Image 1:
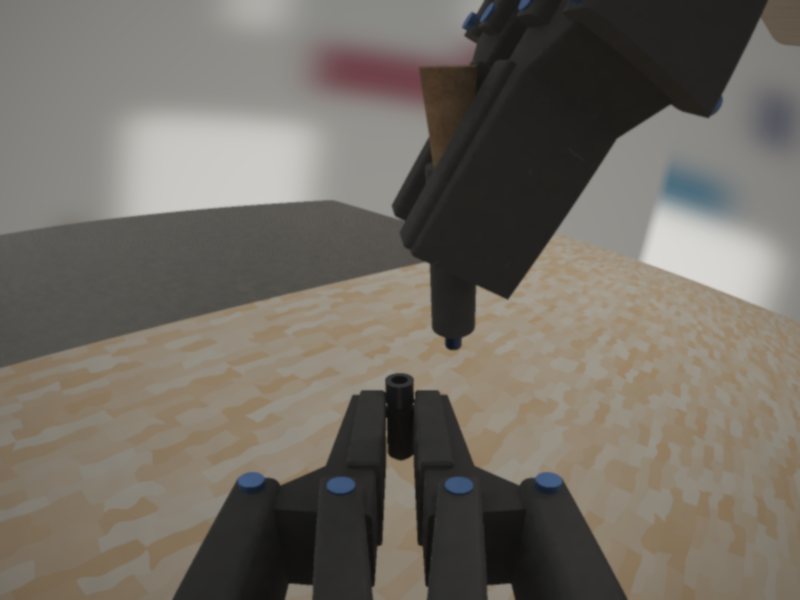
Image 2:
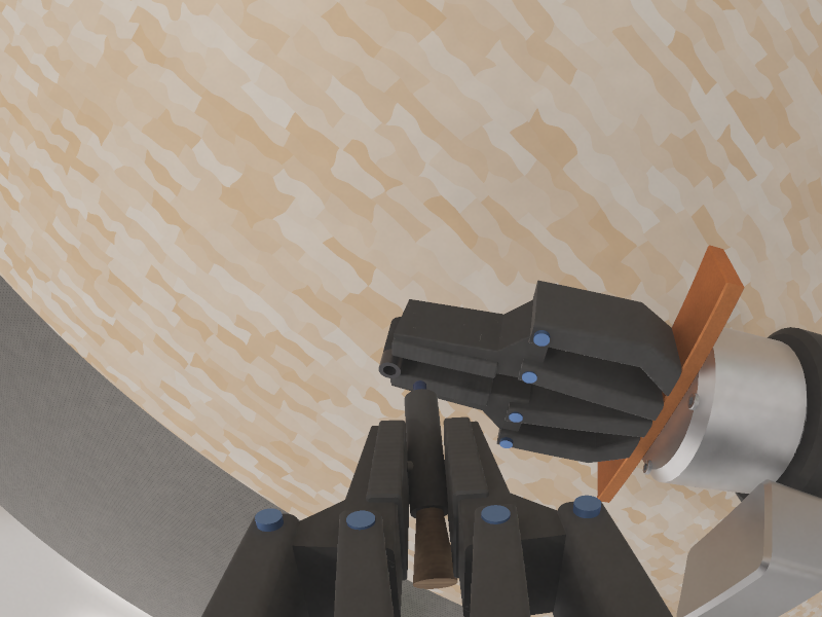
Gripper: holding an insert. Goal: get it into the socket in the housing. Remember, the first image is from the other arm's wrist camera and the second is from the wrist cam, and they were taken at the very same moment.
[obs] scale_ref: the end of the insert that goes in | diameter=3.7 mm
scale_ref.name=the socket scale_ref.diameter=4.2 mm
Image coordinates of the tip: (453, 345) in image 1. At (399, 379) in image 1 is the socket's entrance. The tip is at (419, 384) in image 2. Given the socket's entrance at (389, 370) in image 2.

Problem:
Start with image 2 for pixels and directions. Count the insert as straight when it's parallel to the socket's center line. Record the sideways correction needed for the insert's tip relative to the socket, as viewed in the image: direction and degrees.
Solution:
Right, 12°

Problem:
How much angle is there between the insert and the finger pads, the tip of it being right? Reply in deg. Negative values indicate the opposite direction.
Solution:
-2

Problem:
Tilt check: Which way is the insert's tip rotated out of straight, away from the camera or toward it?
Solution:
The tip is rotated 2° toward the camera.

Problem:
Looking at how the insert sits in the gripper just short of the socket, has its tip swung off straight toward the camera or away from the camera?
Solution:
Its tip has swung 2° toward the camera.

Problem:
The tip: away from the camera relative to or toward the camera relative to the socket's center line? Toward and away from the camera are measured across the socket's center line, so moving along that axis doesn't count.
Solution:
Toward

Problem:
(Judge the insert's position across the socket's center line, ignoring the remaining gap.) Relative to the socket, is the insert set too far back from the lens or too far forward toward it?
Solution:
Too far forward toward the lens, 12.4 mm.

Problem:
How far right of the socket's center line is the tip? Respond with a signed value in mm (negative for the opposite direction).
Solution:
9.4

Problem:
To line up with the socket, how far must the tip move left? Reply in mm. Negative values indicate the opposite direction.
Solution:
9.4
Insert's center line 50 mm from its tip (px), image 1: (449, 95)
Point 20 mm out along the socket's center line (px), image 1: (398, 302)
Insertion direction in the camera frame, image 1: [0.02, 0.94, 0.34]
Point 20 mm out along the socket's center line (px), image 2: (377, 420)
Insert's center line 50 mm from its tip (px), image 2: (433, 563)
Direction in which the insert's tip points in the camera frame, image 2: [-0.05, -0.67, 0.74]
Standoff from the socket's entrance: 14.0 mm
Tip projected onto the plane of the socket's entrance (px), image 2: (426, 349)
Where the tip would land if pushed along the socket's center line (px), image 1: (451, 402)

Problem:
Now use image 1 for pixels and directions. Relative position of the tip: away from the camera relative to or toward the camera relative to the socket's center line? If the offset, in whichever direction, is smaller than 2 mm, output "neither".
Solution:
Toward

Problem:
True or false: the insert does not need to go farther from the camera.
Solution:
False
